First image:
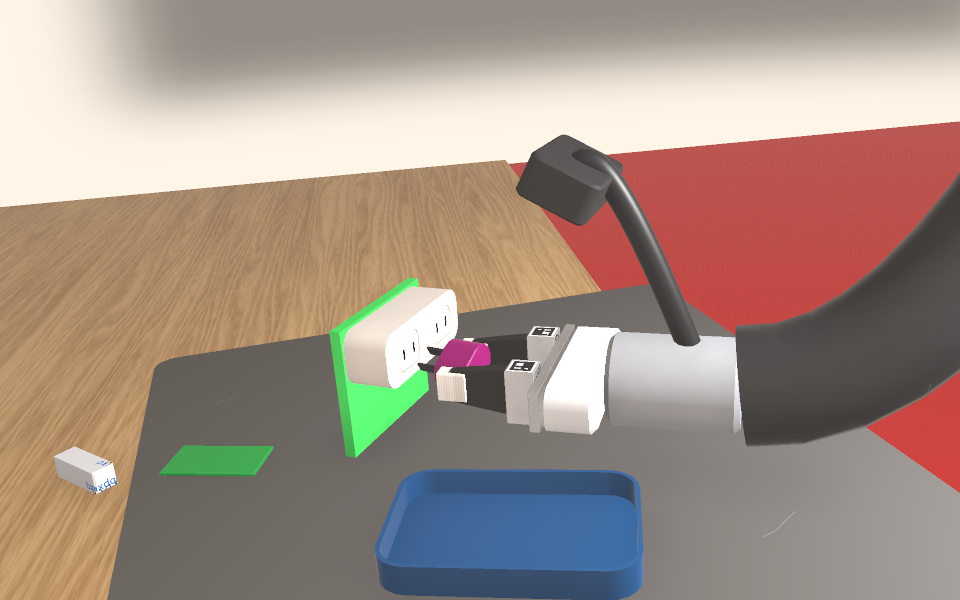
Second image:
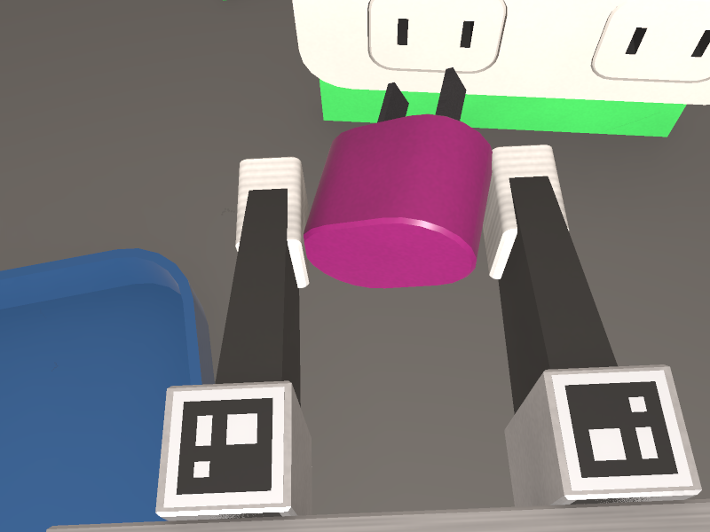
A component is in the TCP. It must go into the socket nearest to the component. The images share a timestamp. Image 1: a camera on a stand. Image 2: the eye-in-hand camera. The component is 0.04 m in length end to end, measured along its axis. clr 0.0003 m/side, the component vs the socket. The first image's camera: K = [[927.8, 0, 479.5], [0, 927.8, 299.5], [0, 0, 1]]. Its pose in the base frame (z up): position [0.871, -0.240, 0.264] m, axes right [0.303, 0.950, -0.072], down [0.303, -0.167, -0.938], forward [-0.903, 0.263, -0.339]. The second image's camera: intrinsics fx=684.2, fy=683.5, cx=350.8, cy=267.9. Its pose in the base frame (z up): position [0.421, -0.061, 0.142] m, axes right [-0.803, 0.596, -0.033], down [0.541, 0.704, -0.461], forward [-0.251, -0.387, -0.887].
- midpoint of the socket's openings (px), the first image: (409,350)
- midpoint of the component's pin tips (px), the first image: (423,358)
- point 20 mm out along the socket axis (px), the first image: (437,354)
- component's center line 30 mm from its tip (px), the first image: (464,365)
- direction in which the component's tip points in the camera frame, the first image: [-0.84, -0.12, 0.53]
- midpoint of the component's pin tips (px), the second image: (427,85)
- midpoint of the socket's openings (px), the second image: (434,33)
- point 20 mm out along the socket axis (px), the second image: (431,112)
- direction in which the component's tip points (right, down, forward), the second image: [0.23, -0.86, 0.45]
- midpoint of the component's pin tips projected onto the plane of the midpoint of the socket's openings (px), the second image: (429,46)
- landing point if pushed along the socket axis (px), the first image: (408,356)

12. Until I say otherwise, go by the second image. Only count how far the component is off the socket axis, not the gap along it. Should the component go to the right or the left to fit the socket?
It should go to the right.

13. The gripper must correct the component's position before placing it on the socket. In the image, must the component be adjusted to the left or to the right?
To the right

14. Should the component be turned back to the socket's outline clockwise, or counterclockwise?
clockwise

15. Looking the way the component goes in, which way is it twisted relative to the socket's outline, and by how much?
Counterclockwise, 30°

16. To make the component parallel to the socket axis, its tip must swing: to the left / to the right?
left

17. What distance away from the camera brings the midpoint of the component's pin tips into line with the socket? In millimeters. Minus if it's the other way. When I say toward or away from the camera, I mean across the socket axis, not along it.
-3

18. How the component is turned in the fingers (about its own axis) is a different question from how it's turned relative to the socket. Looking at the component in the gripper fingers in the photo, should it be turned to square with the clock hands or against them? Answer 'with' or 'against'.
with

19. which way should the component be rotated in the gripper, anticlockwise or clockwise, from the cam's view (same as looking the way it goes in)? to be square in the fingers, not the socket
clockwise

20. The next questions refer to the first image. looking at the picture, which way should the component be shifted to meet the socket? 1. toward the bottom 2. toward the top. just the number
2

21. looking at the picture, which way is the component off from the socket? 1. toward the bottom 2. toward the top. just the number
1
